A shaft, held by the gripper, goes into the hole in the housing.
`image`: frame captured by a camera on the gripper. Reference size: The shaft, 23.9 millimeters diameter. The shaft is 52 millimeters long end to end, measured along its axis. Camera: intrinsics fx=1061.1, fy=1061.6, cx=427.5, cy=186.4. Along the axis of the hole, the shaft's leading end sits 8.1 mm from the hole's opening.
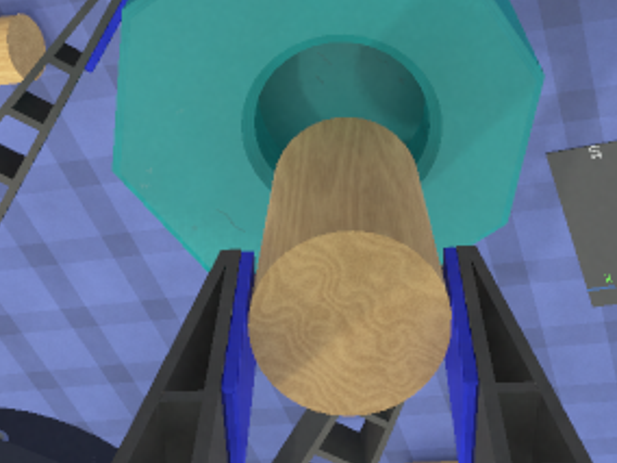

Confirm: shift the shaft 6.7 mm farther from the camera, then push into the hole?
No. That move goes the wrong way. Swing the shaft's tail end 9° farther from the camera, pivoting on its tip. Move the shaft 6.7 mm closer to the camera. Then push it straight in.
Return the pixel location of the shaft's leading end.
(346, 187)
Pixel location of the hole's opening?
(342, 130)
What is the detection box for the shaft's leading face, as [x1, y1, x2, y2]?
[274, 117, 418, 254]
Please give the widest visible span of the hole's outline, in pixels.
177 px
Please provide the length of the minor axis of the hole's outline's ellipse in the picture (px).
160 px
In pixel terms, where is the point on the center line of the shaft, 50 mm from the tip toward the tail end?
(350, 318)
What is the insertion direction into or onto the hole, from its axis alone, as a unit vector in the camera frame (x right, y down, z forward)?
[-0.07, -0.46, 0.89]
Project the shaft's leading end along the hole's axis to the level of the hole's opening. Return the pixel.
(346, 165)
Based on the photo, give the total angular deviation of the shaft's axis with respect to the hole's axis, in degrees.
9°
